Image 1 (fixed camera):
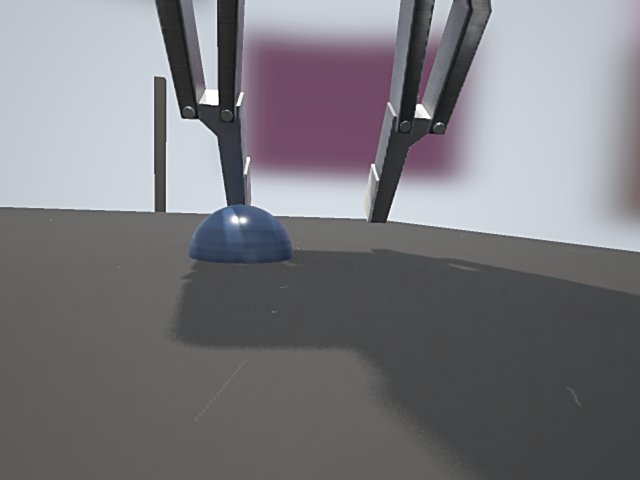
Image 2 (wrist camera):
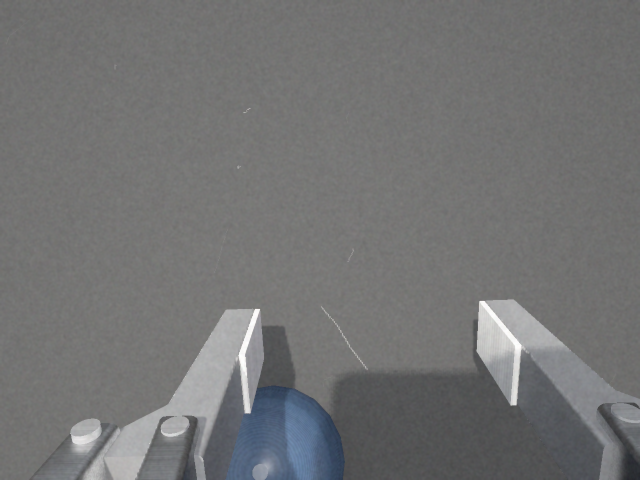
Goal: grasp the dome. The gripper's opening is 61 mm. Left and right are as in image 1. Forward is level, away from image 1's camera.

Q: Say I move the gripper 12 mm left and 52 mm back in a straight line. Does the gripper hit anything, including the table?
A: Yes
